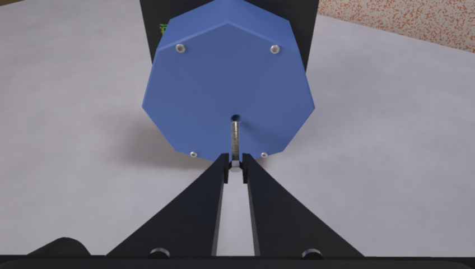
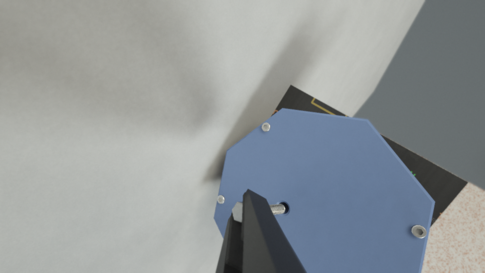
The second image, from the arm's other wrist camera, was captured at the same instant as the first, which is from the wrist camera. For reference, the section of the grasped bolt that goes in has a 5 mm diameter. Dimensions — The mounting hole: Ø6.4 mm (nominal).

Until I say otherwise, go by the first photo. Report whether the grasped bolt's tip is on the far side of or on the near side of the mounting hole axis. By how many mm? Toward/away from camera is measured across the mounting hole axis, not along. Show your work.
The first photo: leading end at (235, 123), mounting hole at (236, 119)
The second photo: leading end at (281, 208), mounting hole at (282, 208)
Let g be the gap along the axis, d the offset away from the first photo's camera, and s the offset to the right in the first photo
s ≈ -0.9 mm
In the first photo it looks 2.5 mm out along the axis: 0.63 g + 0.78 d = 2.5
In the second photo it looks -0.2 mm across the axis (down is positive): -0.95 d + 0.31 s = -0.2
Solving: g = 4.1 mm, d = -0.1 mm
Answer: near side, 0.1 mm

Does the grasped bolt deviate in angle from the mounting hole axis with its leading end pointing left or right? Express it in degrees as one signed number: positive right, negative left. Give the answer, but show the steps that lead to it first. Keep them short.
Leading end at (235, 123)
30 mm back along its center line: (235, 163)
If it were straight, that would be at (235, 155)
The difference has a component of 0.5 px right
At about 1.66 px/mm, that's 0.5 / 1.66 = 0.3 mm
Its back end leans asin(0.3 / 30) = 1° that way, so its leading end points left
Answer: -1

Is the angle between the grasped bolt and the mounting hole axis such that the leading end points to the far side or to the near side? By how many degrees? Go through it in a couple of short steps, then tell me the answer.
If it were straight, the grasped bolt would be seen about 39° from end-on
It's seen about 54° from end-on
Its back end leans 54 - 39 = 15° to the far side, so its leading end points to the near side
Answer: near side, 15°
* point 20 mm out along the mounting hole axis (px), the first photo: (236, 139)
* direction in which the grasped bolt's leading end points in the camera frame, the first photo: [-0.01, -0.83, 0.55]
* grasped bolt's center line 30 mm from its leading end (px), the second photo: (245, 211)
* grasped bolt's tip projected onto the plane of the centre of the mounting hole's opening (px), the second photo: (283, 207)
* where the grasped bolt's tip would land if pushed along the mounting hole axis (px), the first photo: (235, 119)

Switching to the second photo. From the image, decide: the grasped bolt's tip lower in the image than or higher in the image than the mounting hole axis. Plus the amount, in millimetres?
higher, 0.7 mm
